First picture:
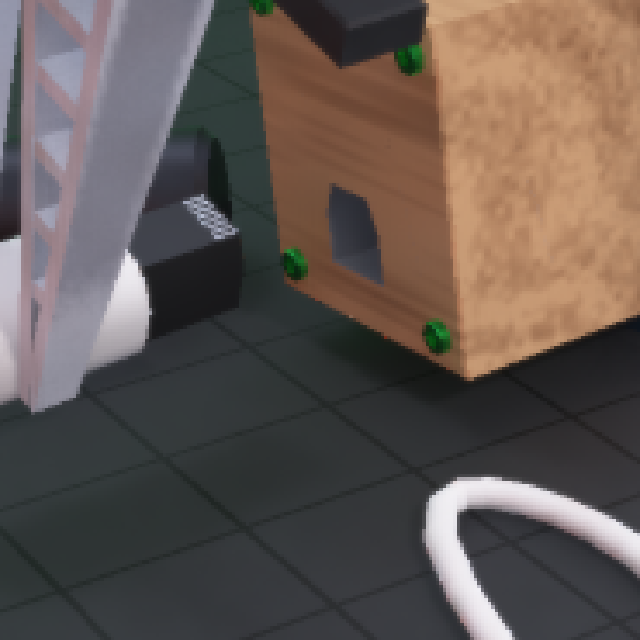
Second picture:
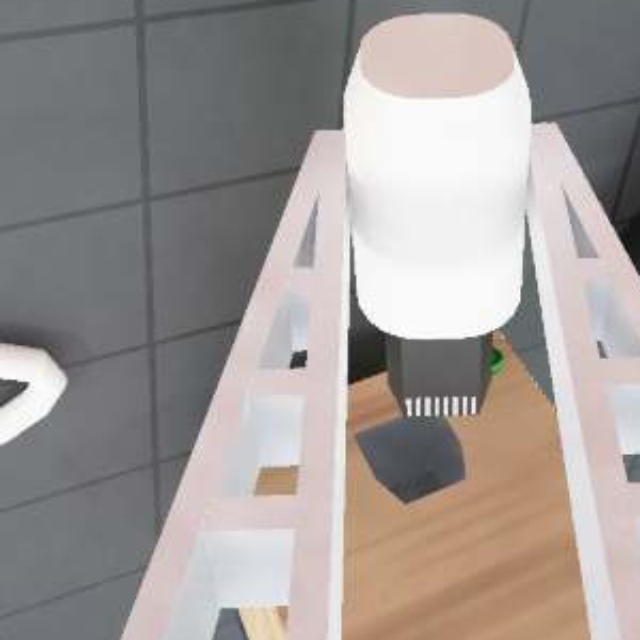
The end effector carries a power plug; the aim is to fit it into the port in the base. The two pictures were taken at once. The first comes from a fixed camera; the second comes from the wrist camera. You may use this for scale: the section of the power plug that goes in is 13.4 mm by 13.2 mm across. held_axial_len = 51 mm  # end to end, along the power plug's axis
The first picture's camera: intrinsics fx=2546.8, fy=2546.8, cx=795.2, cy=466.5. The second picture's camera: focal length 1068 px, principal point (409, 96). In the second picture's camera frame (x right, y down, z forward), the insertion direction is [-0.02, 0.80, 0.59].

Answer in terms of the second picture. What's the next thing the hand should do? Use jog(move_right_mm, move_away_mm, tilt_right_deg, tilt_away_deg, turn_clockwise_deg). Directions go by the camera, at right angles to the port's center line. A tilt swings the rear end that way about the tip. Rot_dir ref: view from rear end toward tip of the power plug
jog(-2.8, 3.7, 2, 1, -24)

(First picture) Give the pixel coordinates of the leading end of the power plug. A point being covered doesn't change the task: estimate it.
(218, 246)

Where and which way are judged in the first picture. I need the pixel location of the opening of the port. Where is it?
(353, 233)

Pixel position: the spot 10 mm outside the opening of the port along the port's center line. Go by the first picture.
(297, 251)

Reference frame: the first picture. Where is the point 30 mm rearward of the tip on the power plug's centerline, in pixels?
(34, 311)

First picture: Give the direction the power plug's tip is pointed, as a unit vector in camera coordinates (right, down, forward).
[0.71, -0.36, 0.61]

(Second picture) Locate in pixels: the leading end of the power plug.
(439, 374)

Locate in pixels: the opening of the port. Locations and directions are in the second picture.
(415, 453)

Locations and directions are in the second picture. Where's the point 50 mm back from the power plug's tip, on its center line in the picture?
(436, 59)

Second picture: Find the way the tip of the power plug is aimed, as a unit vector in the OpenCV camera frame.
[0.02, 0.80, 0.60]

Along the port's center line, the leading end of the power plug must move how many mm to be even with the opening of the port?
22.4 mm

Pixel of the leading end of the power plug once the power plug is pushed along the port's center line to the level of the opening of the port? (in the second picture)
(433, 477)

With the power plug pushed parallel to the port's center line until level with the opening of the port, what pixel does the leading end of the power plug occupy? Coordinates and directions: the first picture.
(347, 203)

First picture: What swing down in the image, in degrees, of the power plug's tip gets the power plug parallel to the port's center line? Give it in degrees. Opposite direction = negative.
1
